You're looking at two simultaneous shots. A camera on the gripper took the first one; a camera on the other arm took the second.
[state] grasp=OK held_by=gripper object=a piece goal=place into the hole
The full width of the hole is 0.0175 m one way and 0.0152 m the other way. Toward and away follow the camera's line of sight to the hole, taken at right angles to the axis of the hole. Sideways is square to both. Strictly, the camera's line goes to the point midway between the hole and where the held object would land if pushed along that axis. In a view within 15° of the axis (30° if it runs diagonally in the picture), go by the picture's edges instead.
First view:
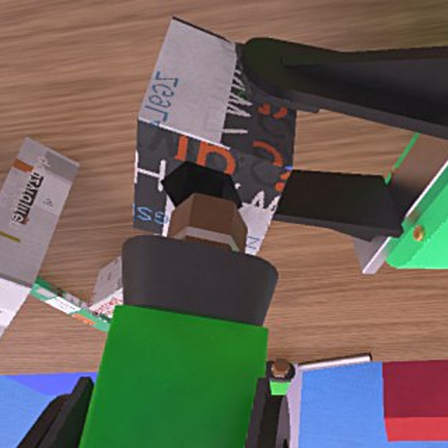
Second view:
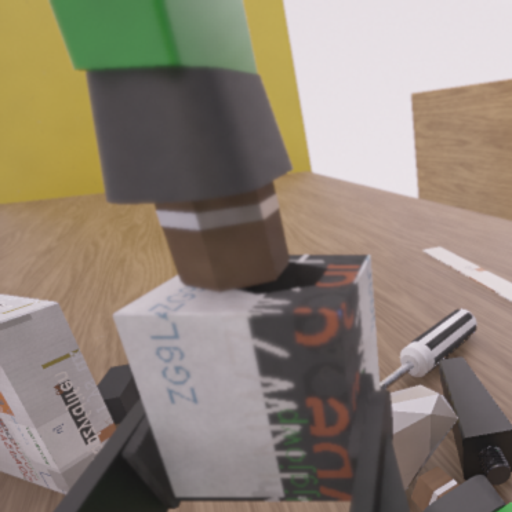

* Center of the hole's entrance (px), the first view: (202, 194)
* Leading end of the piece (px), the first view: (211, 217)
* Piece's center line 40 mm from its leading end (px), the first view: (184, 389)
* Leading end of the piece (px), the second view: (239, 274)
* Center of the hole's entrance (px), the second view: (276, 276)
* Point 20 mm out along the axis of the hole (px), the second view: (255, 147)
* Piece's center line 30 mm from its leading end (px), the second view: (179, 54)
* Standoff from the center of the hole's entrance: 1.4 mm
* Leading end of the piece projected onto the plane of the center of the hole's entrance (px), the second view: (241, 282)
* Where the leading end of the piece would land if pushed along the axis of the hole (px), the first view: (212, 213)

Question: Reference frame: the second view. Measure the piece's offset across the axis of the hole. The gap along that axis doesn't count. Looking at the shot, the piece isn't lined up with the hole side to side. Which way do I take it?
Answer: Right

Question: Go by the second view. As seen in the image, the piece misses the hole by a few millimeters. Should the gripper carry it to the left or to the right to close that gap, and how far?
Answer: To the right, 5.5 mm

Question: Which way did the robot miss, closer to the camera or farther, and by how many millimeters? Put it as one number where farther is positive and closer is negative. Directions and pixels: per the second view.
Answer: -0.6 mm

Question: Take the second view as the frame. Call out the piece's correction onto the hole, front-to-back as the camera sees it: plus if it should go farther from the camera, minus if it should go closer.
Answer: +0.6 mm

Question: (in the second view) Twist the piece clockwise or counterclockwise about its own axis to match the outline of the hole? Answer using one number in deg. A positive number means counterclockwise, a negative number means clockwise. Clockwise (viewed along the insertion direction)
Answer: -3.0

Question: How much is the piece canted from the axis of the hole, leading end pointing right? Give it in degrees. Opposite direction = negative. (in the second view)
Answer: 3.3

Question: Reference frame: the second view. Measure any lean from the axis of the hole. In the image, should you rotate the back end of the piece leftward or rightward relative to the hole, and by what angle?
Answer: Rightward, 3.3°

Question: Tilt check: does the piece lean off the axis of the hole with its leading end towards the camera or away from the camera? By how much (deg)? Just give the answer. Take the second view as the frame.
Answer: Away, 0.3 degrees

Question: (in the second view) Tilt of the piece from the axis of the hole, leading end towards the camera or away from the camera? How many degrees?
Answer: Away, 0.3 degrees
